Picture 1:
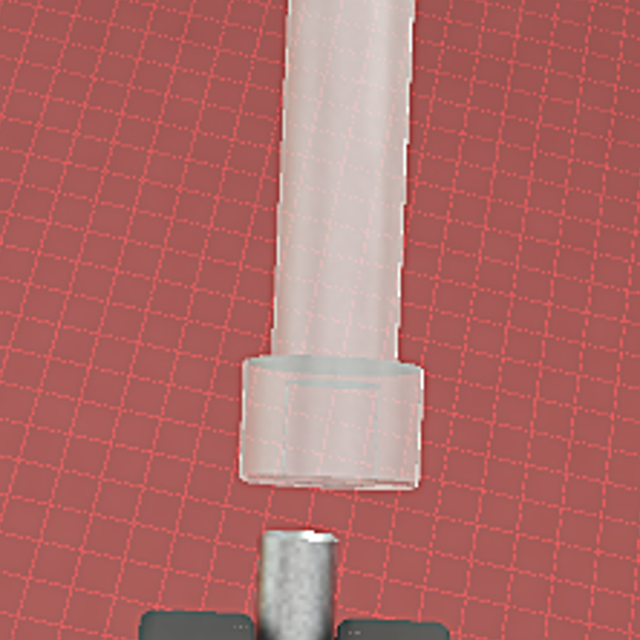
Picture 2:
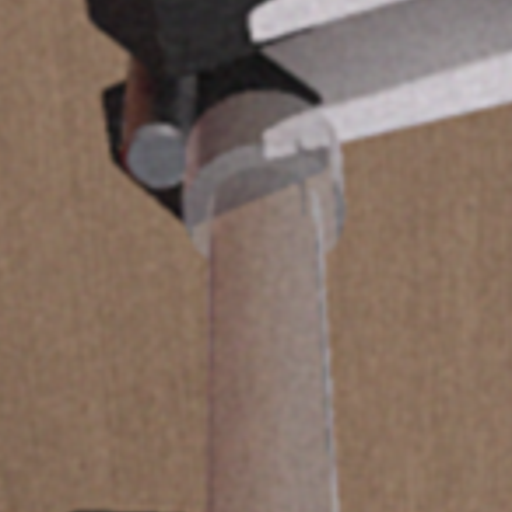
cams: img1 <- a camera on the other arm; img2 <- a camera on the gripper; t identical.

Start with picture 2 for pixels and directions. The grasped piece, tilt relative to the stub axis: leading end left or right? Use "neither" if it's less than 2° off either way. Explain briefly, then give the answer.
Leading end at [263, 157]
30 mm back along its center line: [268, 376]
If it were straight, that would be at [268, 376]
The difference has a component of 0.0 px left
At about 13.78 px/mm, that's 0.0 / 13.78 = 0.0 mm
Its tail end leans asin(0.0 / 30) = 0° that way
Final answer: neither

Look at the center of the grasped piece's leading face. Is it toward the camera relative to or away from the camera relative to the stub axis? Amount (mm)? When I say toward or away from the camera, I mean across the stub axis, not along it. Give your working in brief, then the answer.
Picture 2: leading end at [263, 157], stub at [157, 159]
Picture 1: leading end at [328, 484], stub at [299, 532]
Let g be the gap along the axis, d the offset away from picture 2's camera, and s the offset to the right in picture 2
s ≈ 8.8 mm
In picture 2 it looks -0.6 mm out along the axis: 0.53 g + 0.85 d - 0.04 s = -0.6
In picture 1 it looks 3.5 mm out along the axis: 1.0 g + 0.02 s = 3.5
Solving: g = 3.3 mm, d = -2.4 mm
Final answer: 2.4 mm toward
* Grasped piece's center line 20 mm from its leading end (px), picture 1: [341, 205]
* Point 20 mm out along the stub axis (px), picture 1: [311, 271]
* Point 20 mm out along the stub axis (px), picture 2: [151, 295]
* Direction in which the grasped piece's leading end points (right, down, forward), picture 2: [-0.02, -0.64, 0.76]
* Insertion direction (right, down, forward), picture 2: [-0.02, -0.64, 0.76]
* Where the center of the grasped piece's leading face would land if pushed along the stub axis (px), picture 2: [262, 136]
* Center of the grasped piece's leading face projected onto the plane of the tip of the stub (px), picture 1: [326, 531]

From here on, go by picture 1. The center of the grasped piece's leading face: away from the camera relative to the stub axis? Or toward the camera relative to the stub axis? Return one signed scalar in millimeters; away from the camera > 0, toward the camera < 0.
-8.9

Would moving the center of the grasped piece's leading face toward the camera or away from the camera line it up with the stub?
Away

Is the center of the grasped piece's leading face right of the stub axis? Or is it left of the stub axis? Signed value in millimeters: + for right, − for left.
2.0

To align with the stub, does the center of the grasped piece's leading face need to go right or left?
Left
